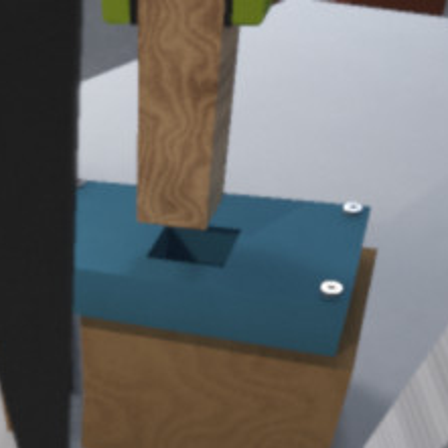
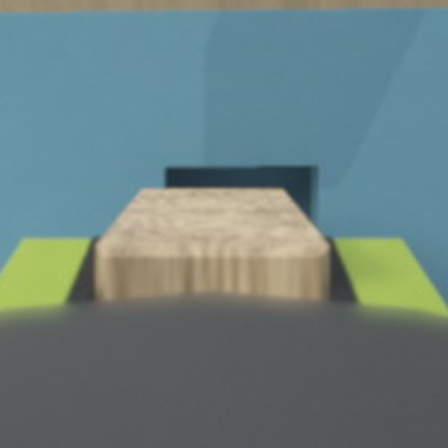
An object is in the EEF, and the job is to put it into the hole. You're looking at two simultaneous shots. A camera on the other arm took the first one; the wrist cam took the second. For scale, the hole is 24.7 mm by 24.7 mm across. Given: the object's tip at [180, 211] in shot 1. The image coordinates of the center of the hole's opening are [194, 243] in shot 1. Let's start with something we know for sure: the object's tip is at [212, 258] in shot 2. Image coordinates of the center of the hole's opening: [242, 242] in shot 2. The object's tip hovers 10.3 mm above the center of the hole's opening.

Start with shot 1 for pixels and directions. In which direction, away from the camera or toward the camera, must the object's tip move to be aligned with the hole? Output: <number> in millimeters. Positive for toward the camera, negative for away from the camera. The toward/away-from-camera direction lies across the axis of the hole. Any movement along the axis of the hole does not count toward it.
0.0

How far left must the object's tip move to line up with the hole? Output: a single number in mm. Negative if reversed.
-4.9

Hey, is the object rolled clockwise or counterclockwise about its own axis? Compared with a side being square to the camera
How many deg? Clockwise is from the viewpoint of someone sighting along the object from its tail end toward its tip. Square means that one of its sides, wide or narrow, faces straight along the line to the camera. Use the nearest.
Clockwise, 15°
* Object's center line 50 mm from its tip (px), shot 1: [190, 20]
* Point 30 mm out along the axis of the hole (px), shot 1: [201, 144]
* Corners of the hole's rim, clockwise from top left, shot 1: [167, 221], [241, 229], [223, 267], [145, 257]
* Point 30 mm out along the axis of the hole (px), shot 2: [247, 268]
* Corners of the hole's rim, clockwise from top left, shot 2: [164, 167], [318, 165], [319, 318], [166, 319]
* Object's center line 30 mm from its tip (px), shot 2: [212, 288]
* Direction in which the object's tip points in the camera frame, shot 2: [0.00, -0.05, 1.00]
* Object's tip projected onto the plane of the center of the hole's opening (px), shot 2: [212, 250]
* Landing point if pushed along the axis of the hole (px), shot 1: [178, 243]
